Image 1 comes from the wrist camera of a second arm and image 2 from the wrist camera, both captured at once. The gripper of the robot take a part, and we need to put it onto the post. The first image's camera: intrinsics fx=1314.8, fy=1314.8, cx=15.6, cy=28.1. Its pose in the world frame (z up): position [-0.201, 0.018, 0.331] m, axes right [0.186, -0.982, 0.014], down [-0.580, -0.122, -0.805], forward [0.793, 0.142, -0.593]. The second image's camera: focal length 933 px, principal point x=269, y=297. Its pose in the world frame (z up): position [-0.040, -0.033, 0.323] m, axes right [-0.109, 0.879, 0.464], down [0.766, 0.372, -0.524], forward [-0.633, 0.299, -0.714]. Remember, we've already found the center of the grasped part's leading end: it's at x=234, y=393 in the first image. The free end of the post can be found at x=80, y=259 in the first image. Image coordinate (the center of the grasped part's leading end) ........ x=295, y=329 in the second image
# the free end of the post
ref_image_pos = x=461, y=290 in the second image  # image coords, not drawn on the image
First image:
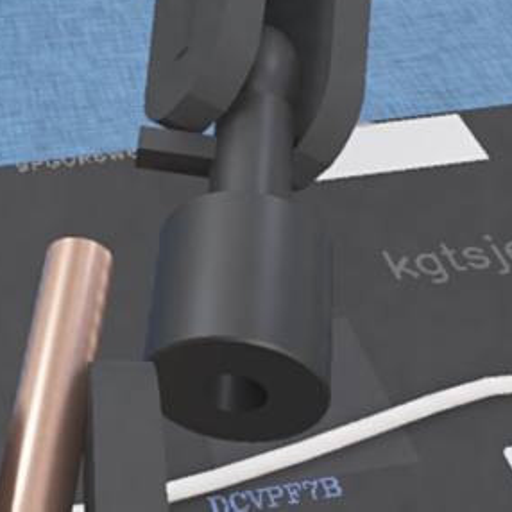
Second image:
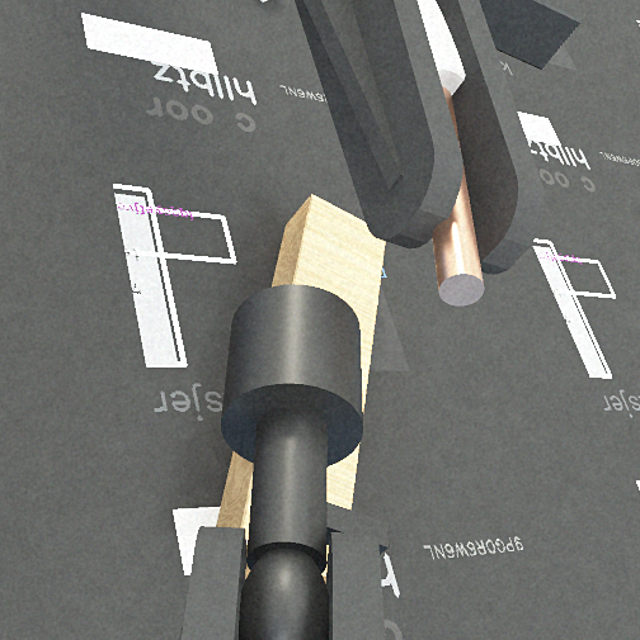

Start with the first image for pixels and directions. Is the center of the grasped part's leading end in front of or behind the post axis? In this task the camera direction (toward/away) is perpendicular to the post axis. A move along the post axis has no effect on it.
behind
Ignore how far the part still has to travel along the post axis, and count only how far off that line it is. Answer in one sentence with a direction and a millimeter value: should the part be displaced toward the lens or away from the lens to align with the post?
It should be displaced 17 mm toward the lens.
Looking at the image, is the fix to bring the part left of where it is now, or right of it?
The fix is to bring it left.
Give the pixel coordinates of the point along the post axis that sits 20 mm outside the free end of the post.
x=111, y=94
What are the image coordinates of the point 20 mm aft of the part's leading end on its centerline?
x=246, y=227
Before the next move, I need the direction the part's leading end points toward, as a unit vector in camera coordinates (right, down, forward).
[-0.18, 0.68, -0.71]
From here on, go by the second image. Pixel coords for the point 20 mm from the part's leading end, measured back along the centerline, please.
x=291, y=447
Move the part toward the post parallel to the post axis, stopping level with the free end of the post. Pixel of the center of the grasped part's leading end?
x=295, y=328
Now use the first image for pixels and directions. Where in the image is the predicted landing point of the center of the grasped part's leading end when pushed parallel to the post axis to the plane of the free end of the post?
x=233, y=395
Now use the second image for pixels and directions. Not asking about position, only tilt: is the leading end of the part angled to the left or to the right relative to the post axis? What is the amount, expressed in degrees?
0°
